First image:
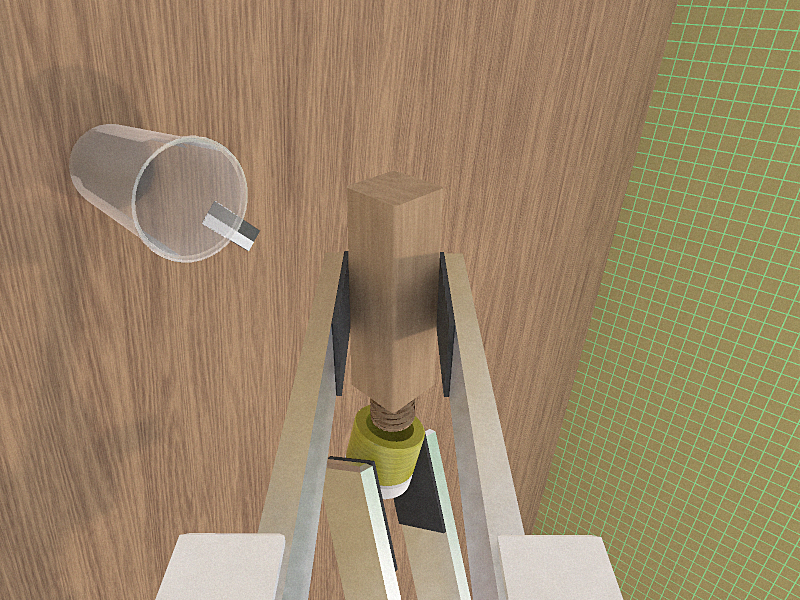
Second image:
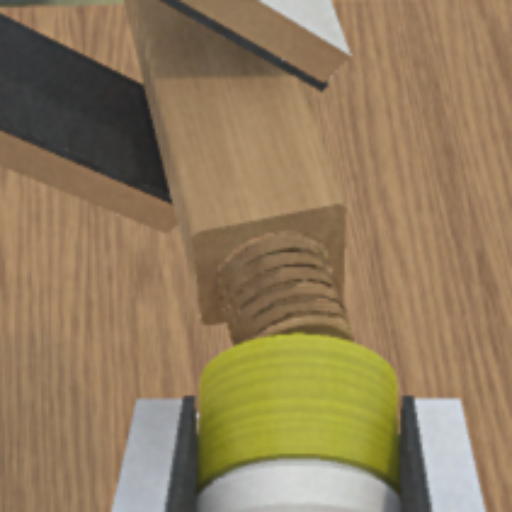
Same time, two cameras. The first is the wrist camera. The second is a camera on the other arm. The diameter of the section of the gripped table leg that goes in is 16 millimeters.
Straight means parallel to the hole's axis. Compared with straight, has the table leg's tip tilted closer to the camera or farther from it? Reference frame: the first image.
Farther from the camera.

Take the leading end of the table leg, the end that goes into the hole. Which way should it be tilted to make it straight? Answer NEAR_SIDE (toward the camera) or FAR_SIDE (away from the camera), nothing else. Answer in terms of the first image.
NEAR_SIDE

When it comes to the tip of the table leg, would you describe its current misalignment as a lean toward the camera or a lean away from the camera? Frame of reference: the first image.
Away

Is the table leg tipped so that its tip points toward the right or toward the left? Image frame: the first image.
Its tip points toward the right.

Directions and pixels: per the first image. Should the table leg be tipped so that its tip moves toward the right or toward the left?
Its tip should move toward the left.

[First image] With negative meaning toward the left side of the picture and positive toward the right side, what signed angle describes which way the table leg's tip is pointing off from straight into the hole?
+11°
